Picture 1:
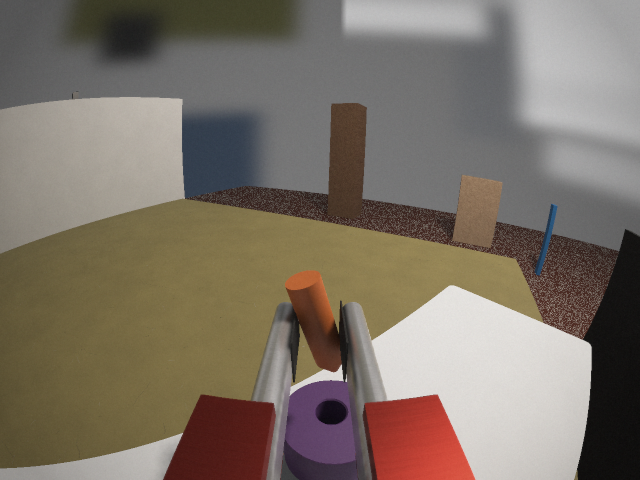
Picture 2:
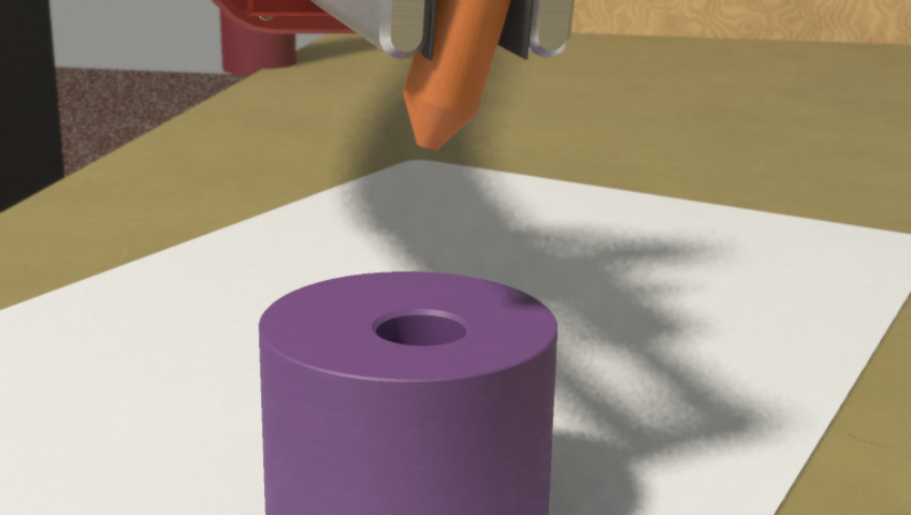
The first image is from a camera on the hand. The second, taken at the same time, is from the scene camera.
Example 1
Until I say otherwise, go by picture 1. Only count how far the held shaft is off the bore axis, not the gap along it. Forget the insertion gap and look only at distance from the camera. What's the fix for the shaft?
Move it toward the camera.
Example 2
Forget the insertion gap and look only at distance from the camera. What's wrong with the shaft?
Too far from the camera.
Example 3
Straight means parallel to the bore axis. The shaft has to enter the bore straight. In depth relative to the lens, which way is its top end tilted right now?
Toward the lens
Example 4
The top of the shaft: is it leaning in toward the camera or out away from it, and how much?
In toward the camera, 2 degrees
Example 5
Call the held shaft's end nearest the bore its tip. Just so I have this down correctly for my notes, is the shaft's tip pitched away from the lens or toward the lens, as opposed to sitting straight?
Away
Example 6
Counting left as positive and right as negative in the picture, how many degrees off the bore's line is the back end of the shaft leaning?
17°
